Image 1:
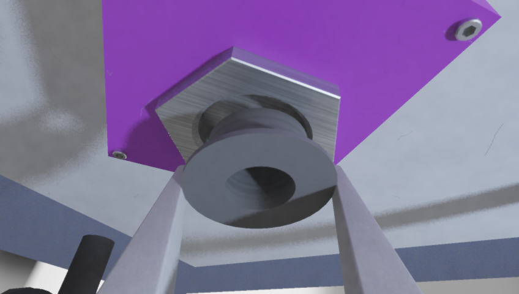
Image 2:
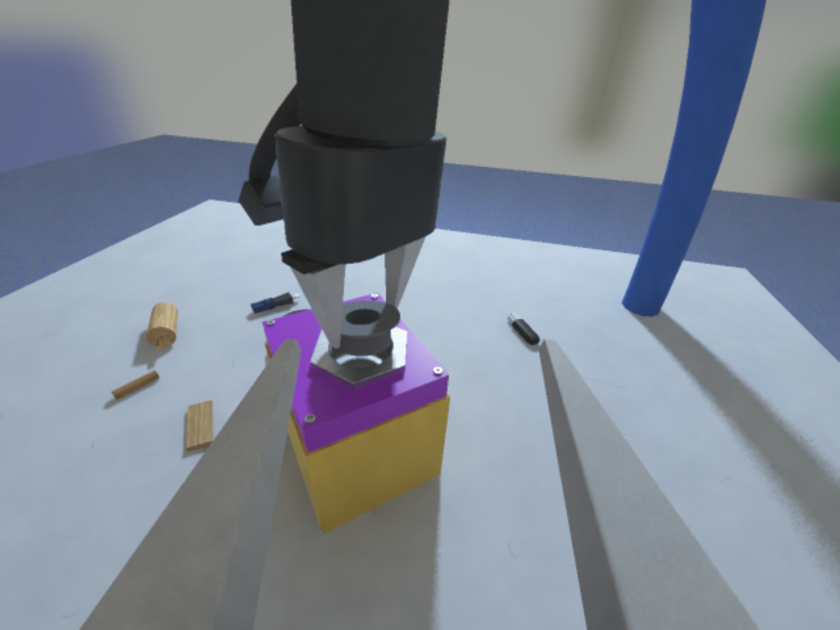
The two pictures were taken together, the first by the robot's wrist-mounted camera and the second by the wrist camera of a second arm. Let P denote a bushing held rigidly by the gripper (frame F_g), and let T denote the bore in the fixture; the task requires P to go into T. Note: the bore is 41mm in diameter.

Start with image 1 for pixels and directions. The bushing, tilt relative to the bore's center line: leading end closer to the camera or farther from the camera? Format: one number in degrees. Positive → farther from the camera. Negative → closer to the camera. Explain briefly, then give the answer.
Leading end at [258, 147]
10 mm back along its center line: [258, 167]
If it were straight, that would be at [256, 170]
The difference has a component of 2.0 px closer to the camera
At about 1.59 px/mm, that's 2.0 / 1.59 = 1.3 mm
Its tail end leans asin(1.3 / 10) = 7° that way, so its leading end points farther from the camera
Final answer: 7

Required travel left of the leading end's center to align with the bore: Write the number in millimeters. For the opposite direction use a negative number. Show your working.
Leading end at [258, 147], bore at [251, 139]
Gap along the axis ≈ 2.8 mm
Pushed straight in, it lands at [258, 141]
Its miss has a component of 6.8 px right
Scale that way ≈ 2.65 px/mm
Offset = 6.8 / 2.65 = 2.6 mm
Final answer: 2.6

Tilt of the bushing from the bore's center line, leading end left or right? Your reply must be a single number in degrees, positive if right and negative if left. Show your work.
Leading end at [258, 147]
10 mm back along its center line: [258, 167]
If it were straight, that would be at [256, 170]
The difference has a component of 2.0 px right
At about 2.86 px/mm, that's 2.0 / 2.86 = 0.7 mm
Its tail end leans asin(0.7 / 10) = 4° that way, so its leading end points left
Final answer: -4
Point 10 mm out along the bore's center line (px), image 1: [250, 161]
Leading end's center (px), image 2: [364, 341]
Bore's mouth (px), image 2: [361, 345]
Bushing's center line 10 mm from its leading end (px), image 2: [363, 328]
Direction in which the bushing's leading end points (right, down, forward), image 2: [0.00, 0.89, 0.46]
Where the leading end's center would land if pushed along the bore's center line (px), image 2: [365, 344]

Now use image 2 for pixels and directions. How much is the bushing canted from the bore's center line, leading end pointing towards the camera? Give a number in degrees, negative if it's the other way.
8

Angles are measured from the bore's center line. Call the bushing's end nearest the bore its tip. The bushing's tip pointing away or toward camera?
toward
